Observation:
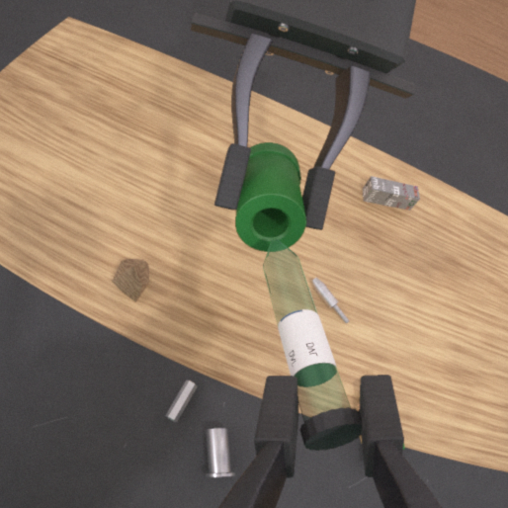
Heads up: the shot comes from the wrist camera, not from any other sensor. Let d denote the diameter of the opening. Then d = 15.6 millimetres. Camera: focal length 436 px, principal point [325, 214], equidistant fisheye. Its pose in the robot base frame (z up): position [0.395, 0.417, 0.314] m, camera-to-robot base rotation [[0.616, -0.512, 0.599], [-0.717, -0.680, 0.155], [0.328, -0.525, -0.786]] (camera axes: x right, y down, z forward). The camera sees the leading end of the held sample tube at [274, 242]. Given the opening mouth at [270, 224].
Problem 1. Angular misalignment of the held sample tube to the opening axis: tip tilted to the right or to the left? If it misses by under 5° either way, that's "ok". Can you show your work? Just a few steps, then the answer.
Tip at [274, 242]
50 mm back along its center line: [303, 339]
If it were straight, that would be at [282, 333]
The difference has a component of 20.9 px to the right
At about 3.0 px/mm, that's 20.9 / 3.0 = 7.0 mm
Its tail end leans asin(7.0 / 50) = 8° that way, so its tip points to the left
Final answer: Left

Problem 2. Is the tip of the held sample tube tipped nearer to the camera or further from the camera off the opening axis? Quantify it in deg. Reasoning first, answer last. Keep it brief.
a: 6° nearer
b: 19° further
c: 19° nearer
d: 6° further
If it were straight, the held sample tube would be seen about 37° from end-on
It's seen about 43° from end-on
Its tail end leans 43 - 37 = 6° further from the camera, so its tip points nearer to the camera
Final answer: a

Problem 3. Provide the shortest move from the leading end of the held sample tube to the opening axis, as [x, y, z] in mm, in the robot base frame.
[-0.7, 1.5, 1.0]

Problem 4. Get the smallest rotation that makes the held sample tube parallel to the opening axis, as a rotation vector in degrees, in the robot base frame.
[-5, 0, -8]
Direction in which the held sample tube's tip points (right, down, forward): [-0.27, -0.61, 0.74]
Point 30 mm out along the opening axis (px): [273, 269]
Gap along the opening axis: 10.7 mm
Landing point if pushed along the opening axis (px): [273, 227]
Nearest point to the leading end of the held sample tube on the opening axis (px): [271, 239]
